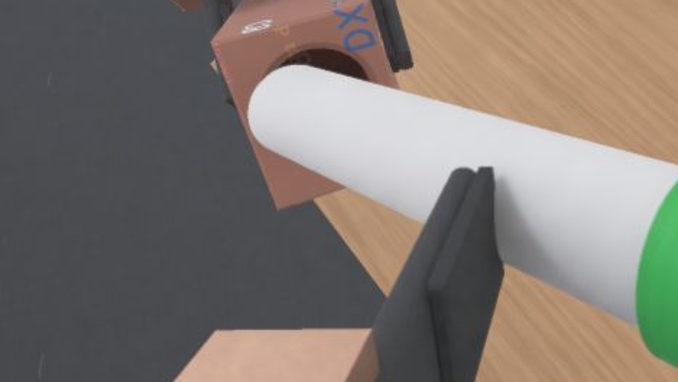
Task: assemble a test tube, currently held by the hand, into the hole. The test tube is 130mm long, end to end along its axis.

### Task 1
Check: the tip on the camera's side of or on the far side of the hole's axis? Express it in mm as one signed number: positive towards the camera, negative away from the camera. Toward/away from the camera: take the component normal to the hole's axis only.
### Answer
-2
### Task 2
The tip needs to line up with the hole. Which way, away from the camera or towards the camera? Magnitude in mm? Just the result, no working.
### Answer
2 mm towards
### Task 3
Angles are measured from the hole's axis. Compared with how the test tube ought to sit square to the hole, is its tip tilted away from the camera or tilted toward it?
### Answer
Away from the camera
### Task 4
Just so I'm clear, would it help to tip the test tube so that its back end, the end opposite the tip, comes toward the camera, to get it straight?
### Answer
No
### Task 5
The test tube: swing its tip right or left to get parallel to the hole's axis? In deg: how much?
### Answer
26 deg right
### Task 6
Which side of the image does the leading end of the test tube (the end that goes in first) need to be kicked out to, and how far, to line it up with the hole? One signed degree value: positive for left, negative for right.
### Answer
-26°
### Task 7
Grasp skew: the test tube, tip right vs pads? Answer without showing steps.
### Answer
No
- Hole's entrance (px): [321, 96]
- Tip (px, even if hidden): [293, 108]
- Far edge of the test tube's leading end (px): [291, 148]
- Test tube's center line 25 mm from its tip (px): [343, 126]
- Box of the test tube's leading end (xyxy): [251, 68, 331, 148]
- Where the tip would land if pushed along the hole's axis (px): [294, 101]
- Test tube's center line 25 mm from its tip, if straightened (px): [285, 146]
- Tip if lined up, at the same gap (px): [320, 103]
